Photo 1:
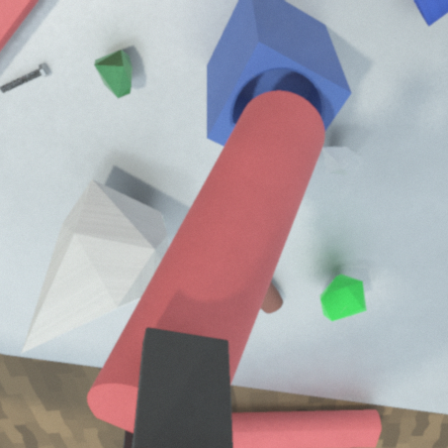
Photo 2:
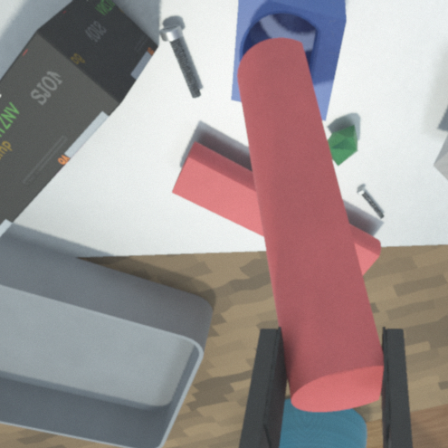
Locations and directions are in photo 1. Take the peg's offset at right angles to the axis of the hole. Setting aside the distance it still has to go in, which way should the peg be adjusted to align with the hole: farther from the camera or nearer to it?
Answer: Farther

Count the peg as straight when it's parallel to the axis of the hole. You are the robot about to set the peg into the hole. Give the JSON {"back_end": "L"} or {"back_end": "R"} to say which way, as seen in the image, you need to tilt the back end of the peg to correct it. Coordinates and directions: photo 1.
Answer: {"back_end": "R"}

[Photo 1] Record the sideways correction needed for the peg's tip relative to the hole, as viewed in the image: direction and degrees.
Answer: Left, 20°

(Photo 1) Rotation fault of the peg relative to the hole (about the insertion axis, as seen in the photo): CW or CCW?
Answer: CCW
